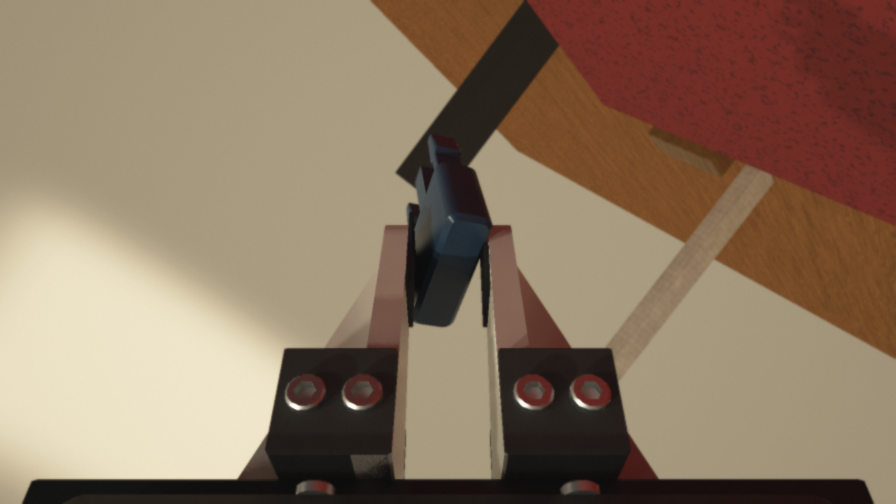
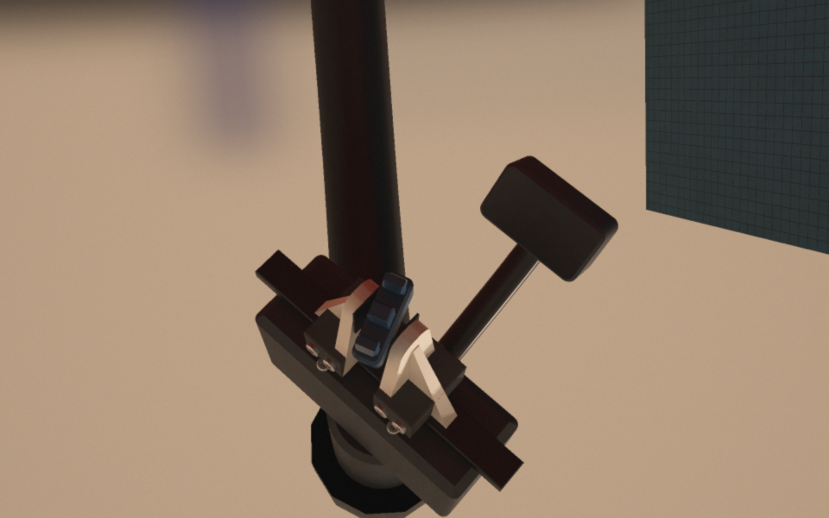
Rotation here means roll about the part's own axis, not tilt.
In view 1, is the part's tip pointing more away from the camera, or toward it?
away

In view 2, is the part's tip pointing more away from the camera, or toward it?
toward

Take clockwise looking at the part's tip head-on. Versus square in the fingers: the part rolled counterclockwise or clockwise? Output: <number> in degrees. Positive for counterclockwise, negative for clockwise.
17.4

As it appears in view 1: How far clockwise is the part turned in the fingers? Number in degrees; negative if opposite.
17.4
